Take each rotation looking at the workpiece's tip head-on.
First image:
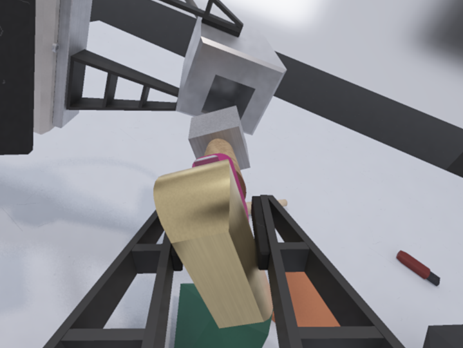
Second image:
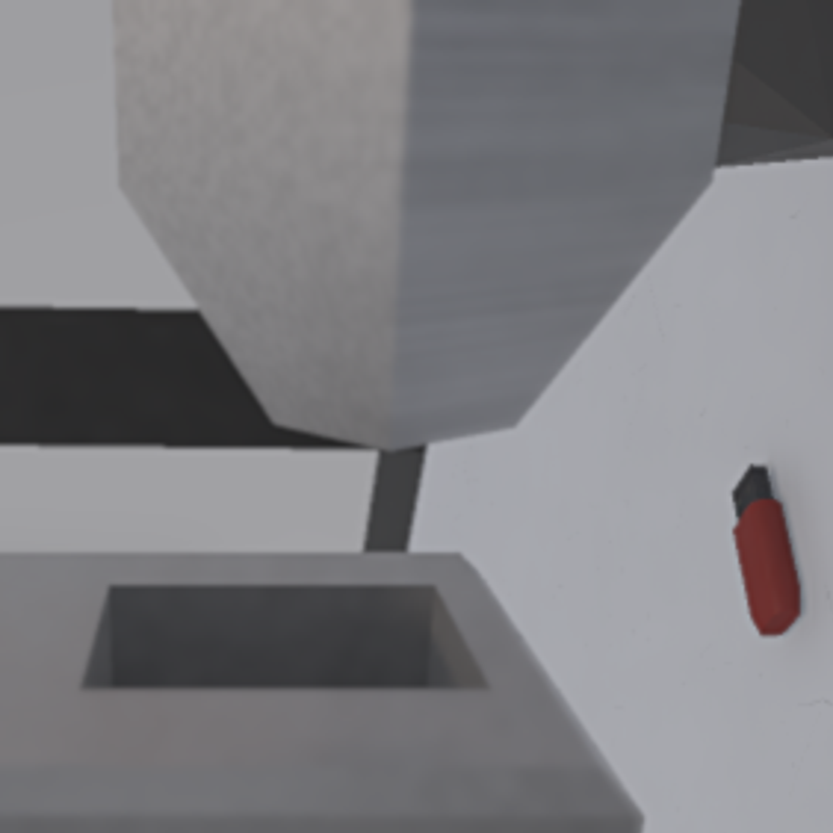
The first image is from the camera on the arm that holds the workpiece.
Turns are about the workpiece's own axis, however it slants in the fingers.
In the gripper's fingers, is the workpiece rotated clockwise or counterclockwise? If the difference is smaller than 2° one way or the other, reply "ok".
clockwise
